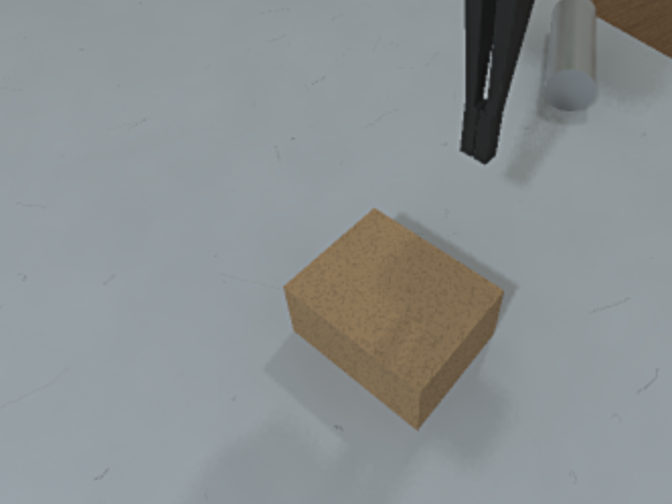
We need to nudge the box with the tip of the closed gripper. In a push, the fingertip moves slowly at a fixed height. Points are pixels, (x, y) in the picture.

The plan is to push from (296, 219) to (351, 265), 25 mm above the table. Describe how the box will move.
It slides along with almost no turn.
